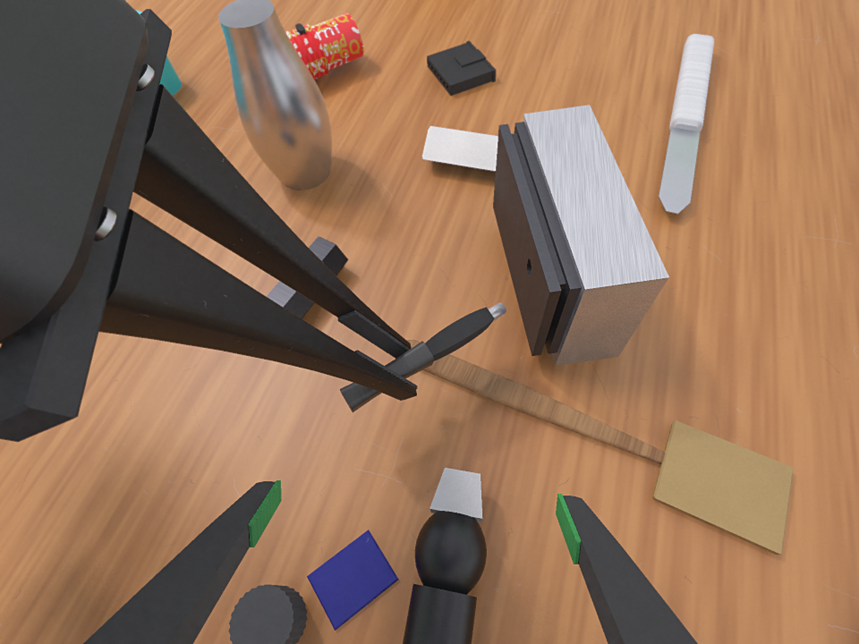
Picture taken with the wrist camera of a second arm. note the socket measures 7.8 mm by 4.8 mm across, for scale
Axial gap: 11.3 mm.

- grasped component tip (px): (501, 309)
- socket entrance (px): (529, 267)
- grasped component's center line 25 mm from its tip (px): (443, 343)
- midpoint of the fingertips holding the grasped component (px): (407, 372)
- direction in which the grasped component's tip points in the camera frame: [0.84, -0.48, 0.25]
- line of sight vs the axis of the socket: 77.1 degrees
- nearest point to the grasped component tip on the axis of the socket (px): (497, 272)
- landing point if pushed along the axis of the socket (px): (533, 304)

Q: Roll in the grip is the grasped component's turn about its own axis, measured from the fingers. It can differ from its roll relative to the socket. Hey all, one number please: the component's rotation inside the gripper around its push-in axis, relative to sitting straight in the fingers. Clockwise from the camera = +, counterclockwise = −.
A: 14.0°

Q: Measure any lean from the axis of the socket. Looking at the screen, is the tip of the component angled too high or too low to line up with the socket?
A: Too high

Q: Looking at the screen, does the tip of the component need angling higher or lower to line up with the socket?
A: Lower

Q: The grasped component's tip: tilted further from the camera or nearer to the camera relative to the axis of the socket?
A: further

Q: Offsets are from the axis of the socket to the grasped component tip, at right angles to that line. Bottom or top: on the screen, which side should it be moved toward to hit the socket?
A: top

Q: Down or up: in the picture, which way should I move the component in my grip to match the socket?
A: up

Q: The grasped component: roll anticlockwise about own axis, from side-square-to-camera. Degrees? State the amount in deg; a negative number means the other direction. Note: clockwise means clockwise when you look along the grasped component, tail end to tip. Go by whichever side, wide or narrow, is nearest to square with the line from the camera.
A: 9.5

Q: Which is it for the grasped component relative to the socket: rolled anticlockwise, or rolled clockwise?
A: clockwise

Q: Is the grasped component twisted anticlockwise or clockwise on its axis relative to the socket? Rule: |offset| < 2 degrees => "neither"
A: clockwise
